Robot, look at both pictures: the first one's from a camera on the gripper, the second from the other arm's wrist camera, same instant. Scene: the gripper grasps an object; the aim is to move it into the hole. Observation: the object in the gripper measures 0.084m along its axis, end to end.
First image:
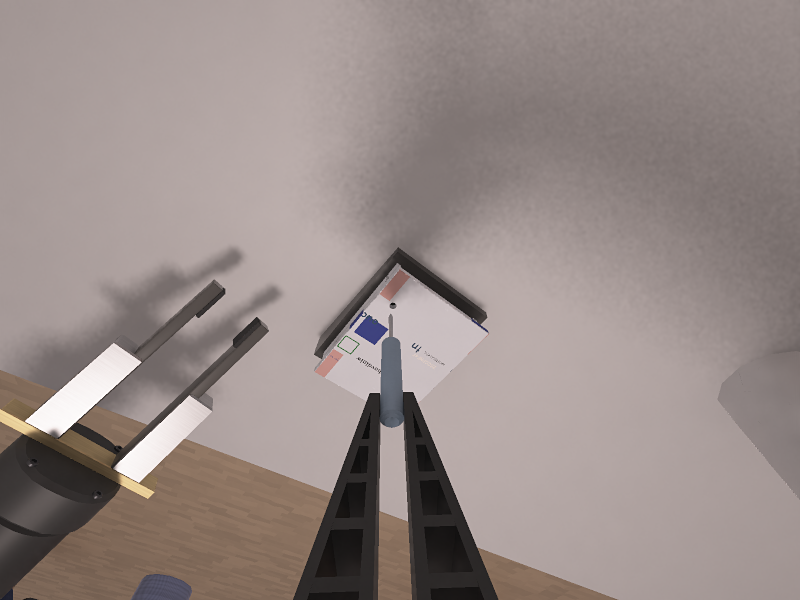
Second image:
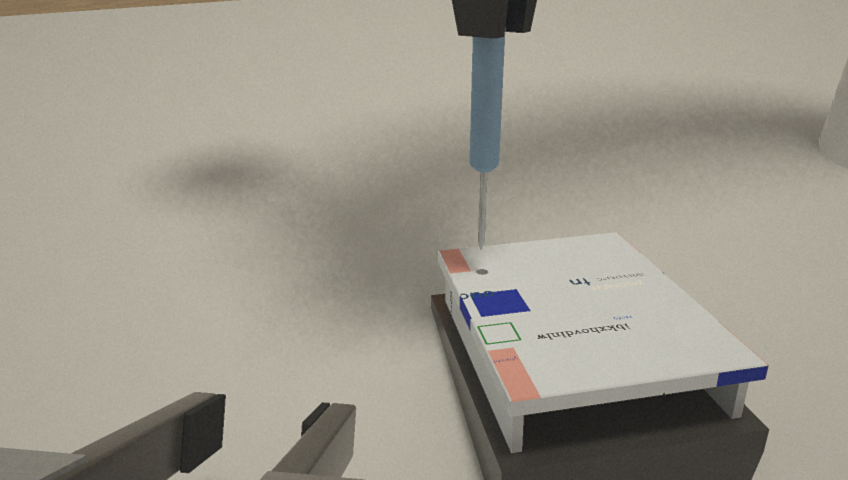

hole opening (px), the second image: (482, 271)
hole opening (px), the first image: (392, 305)
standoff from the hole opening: 0.9 cm
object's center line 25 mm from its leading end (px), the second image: (483, 182)
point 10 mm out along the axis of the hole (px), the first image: (393, 313)
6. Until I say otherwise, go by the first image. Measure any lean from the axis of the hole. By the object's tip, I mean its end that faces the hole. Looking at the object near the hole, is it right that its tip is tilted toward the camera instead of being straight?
Yes
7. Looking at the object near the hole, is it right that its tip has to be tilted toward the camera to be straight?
No
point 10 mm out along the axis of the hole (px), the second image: (482, 246)
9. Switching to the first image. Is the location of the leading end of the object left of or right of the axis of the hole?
left
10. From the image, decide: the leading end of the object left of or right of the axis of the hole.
left
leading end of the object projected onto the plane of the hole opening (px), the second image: (480, 273)
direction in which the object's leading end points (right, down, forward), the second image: [0.01, 0.90, 0.44]
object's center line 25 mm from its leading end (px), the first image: (391, 337)
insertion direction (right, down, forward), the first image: [-0.03, -0.44, 0.90]
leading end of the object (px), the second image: (481, 250)
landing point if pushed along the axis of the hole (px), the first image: (390, 306)
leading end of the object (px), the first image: (390, 313)
